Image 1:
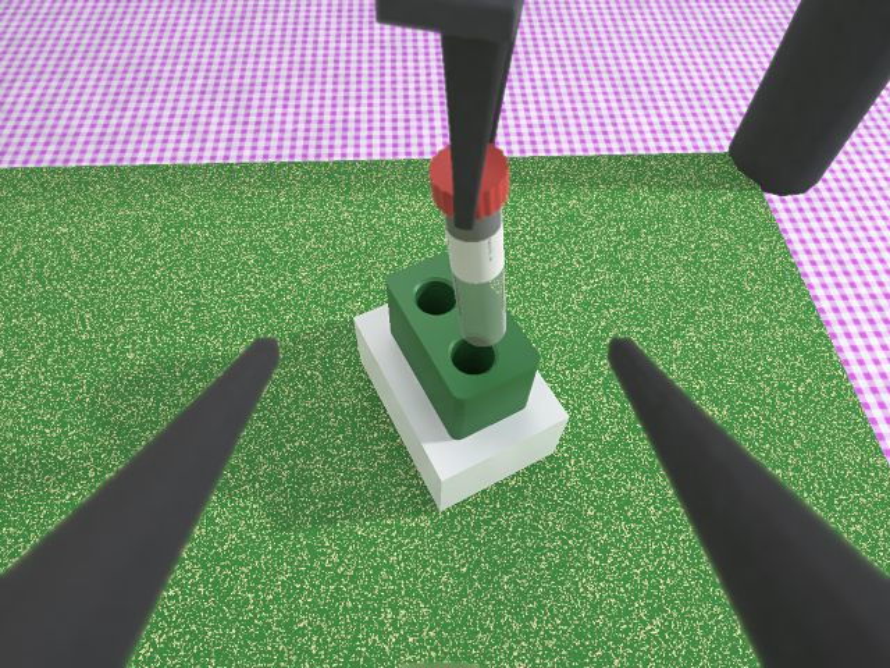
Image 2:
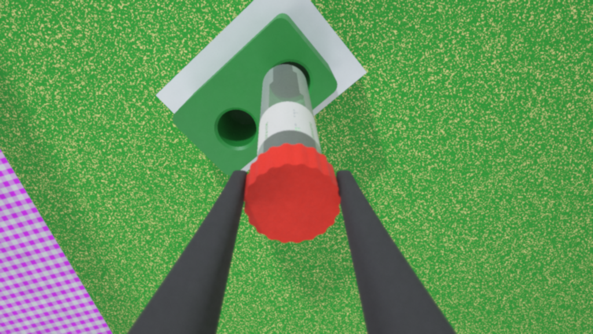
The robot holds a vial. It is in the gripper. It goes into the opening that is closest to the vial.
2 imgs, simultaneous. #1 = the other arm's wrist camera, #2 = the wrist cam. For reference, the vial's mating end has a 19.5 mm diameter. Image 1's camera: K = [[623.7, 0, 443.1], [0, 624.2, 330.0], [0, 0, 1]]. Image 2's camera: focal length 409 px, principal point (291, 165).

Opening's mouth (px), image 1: (473, 354)
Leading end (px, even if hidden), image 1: (483, 328)
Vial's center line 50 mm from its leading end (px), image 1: (476, 253)
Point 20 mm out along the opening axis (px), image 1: (475, 329)
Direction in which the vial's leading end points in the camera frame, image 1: [0.10, 0.53, 0.84]
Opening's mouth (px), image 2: (289, 83)
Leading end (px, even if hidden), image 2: (284, 85)
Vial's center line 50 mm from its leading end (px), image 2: (287, 134)
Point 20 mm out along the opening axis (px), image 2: (289, 92)
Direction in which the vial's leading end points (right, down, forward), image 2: [-0.04, -0.50, 0.87]
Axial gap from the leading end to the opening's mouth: 19 mm
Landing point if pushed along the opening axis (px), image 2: (285, 77)
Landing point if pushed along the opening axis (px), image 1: (480, 351)
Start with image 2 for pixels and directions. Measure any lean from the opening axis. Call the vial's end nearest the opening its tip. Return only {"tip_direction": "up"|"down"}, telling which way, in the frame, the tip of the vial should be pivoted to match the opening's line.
{"tip_direction": "down"}
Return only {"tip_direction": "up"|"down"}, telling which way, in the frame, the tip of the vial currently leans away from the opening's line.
{"tip_direction": "up"}
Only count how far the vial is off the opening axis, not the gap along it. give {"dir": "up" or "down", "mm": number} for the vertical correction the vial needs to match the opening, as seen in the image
{"dir": "down", "mm": 3}
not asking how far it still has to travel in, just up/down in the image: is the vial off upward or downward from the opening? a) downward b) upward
b
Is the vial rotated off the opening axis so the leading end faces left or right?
Left
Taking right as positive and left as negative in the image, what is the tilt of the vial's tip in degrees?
-2°
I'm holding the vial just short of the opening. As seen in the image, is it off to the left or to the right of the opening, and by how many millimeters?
To the left, 2 mm
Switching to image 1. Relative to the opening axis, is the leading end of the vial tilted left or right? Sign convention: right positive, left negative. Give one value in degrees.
7
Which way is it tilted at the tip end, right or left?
right
